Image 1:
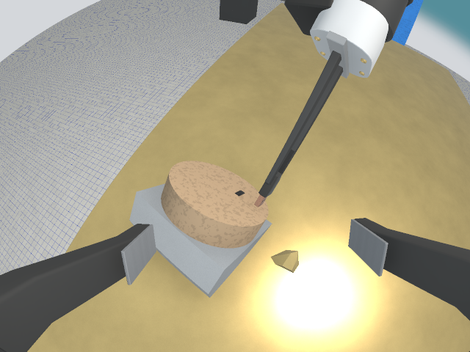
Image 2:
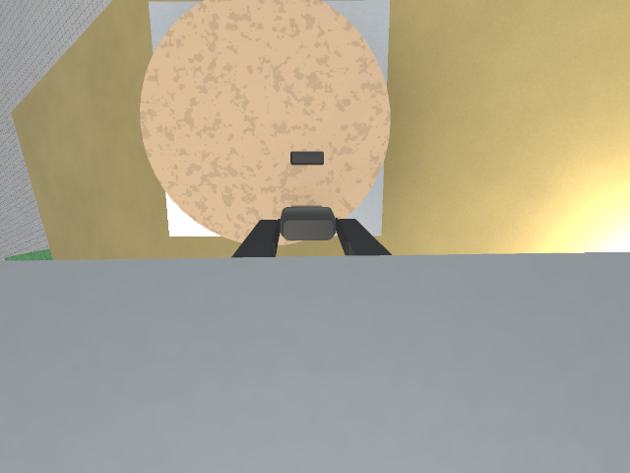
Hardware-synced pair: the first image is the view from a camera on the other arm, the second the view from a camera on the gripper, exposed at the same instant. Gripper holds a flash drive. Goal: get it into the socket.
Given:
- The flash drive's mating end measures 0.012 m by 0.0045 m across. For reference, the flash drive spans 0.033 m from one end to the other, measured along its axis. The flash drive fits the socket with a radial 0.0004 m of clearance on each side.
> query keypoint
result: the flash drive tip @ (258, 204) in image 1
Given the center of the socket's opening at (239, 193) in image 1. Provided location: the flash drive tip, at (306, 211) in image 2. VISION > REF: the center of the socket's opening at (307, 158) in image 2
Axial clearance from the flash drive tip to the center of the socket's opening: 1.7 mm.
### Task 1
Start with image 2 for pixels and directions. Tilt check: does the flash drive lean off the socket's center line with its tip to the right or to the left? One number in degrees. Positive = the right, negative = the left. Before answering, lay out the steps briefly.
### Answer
Tip at (306, 211)
30 mm back along its center line: (308, 228)
If it were straight, that would be at (303, 227)
The difference has a component of 4.7 px to the right
At about 3.1 px/mm, that's 4.7 / 3.1 = 1.5 mm
Its rear end leans asin(1.5 / 30) = 3° that way, so its tip points to the left
Answer: -3
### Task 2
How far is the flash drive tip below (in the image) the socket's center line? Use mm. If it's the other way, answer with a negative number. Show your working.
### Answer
Tip at (306, 211), socket at (307, 158)
Gap along the axis ≈ 1.7 mm
Pushed straight in, it lands at (306, 210)
Its miss has a component of 52.0 px toward the bottom of the picture
Scale that way ≈ 2.56 px/mm
Offset = 52.0 / 2.56 = 20.3 mm
Answer: 20.3
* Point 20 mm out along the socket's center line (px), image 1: (249, 175)
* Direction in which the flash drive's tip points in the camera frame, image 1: [-0.44, 0.83, 0.35]
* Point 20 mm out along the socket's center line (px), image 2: (305, 161)
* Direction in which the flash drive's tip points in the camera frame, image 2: [-0.04, -0.24, 0.97]
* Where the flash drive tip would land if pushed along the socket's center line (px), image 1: (257, 205)
